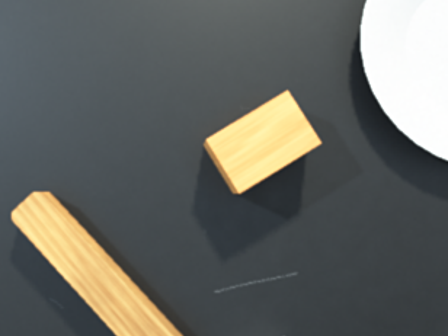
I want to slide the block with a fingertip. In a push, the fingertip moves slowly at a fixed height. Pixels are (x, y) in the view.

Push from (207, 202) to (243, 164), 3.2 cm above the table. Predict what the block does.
It slides along with almost no turn.
